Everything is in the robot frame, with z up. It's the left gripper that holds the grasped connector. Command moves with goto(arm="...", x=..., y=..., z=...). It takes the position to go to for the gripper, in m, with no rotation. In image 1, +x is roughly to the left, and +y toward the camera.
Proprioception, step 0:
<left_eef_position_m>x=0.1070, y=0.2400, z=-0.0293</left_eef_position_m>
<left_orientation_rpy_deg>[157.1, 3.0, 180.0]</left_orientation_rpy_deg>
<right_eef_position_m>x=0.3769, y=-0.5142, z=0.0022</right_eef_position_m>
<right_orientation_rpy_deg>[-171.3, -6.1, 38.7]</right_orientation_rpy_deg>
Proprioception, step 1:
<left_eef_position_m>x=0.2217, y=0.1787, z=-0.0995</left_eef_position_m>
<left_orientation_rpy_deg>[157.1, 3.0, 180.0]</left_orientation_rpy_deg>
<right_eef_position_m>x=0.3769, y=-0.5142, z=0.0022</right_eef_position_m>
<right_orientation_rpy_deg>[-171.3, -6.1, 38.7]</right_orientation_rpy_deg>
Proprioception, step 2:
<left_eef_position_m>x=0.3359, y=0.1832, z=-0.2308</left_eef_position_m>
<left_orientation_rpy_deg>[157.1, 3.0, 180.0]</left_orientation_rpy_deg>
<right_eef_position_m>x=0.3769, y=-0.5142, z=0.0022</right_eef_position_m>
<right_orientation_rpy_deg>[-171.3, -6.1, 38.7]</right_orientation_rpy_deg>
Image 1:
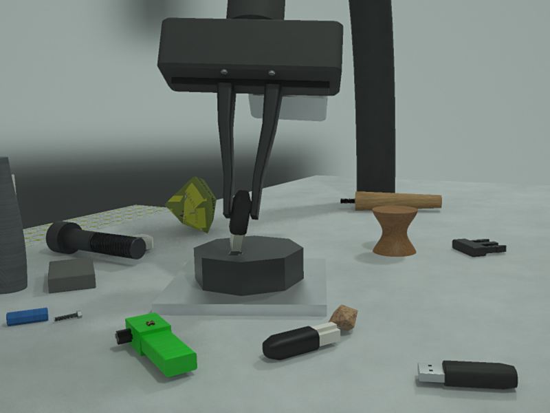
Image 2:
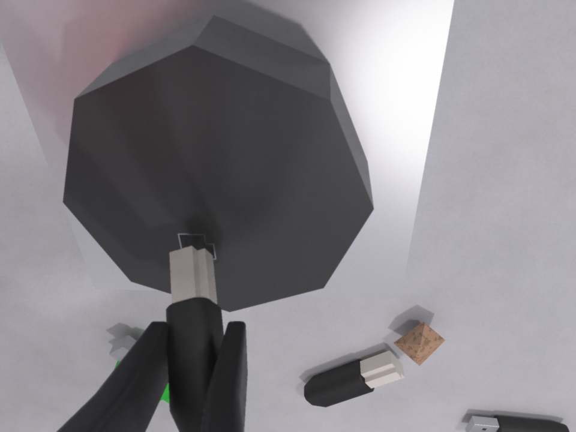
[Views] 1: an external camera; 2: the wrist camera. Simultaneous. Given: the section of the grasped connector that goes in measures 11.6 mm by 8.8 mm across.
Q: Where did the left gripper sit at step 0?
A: x=0.1070, y=0.2400, z=-0.0293
